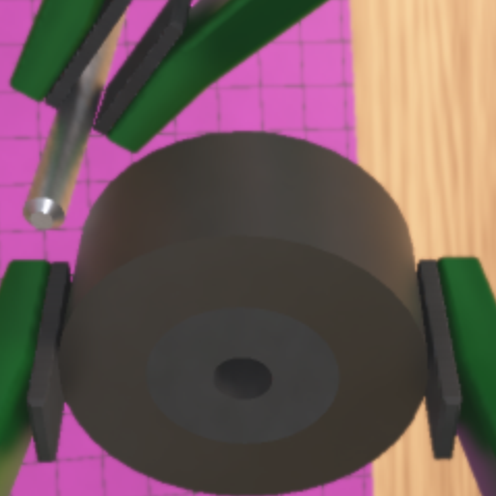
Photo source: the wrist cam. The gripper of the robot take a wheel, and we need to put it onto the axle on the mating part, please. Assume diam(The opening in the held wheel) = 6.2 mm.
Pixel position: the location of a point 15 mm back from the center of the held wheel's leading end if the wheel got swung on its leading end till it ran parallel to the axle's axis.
[233, 361]
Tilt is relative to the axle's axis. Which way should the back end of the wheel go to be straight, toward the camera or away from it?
Away from the camera, by 3°.
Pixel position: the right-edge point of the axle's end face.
[53, 223]
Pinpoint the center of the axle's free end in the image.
[41, 220]
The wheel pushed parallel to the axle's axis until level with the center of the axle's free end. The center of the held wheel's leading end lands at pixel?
[248, 243]
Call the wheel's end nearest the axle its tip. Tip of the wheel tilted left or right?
Left
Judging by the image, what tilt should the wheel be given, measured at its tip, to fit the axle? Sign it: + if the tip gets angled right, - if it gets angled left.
3°
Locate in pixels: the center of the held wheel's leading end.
[246, 265]
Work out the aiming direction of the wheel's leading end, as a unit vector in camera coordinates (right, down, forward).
[0.02, -0.64, 0.77]
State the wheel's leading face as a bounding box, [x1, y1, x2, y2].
[79, 127, 413, 380]
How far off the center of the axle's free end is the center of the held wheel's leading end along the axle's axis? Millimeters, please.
3.7 mm
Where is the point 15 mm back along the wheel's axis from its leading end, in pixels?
[243, 357]
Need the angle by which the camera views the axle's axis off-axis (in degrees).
43°
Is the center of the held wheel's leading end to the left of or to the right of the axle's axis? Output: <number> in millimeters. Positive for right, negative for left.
24.1
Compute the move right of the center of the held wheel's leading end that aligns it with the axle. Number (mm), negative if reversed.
-24.1
